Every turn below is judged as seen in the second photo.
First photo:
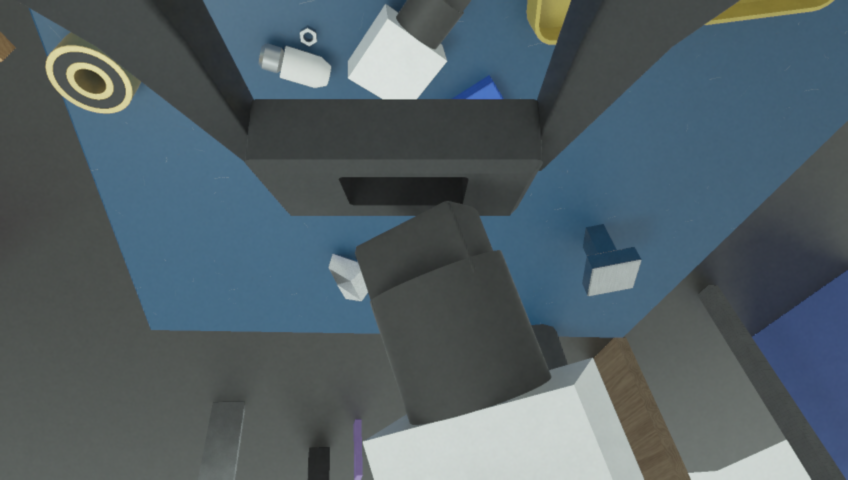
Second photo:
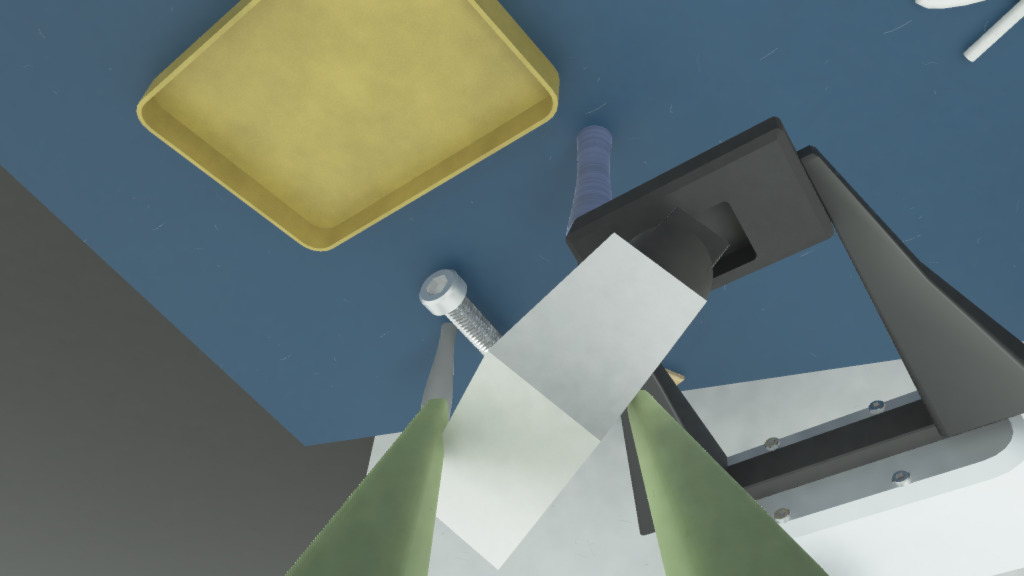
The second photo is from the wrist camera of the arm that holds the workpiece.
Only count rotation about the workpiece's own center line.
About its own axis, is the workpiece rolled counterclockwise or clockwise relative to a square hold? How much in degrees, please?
27.7° clockwise

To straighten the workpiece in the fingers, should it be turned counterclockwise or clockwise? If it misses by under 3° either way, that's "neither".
counterclockwise
